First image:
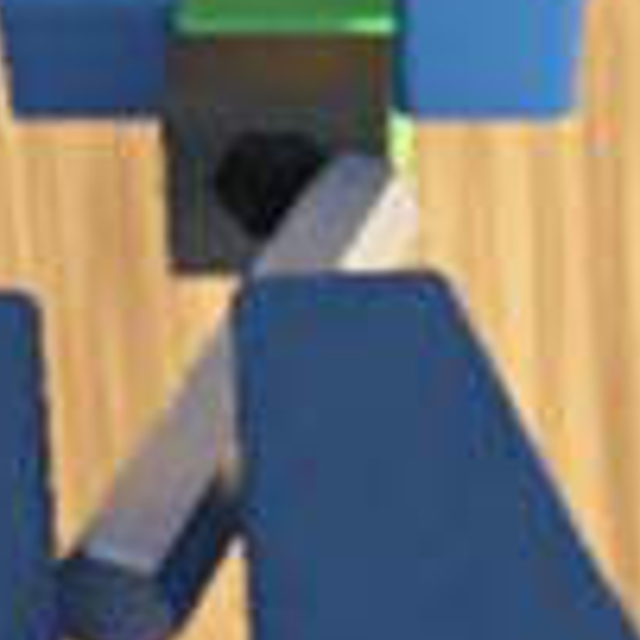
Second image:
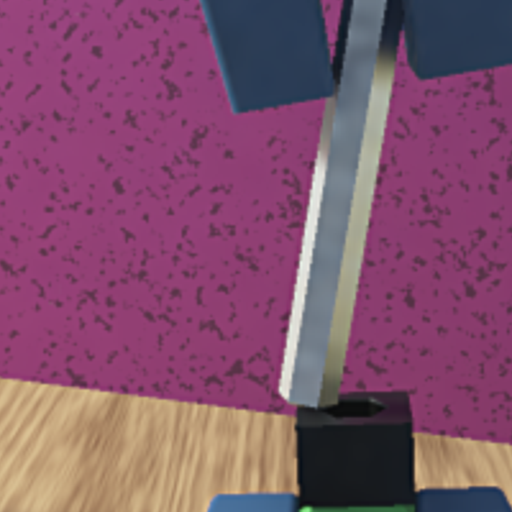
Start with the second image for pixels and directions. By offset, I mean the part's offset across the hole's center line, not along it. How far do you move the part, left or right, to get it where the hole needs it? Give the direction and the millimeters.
3.8 mm right
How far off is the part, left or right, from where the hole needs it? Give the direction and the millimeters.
3.8 mm left
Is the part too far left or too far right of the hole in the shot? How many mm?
Left, 3.8 mm
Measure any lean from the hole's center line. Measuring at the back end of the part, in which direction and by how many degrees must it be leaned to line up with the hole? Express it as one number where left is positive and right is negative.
+12°
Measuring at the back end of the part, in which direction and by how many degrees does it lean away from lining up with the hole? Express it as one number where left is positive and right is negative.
-12°
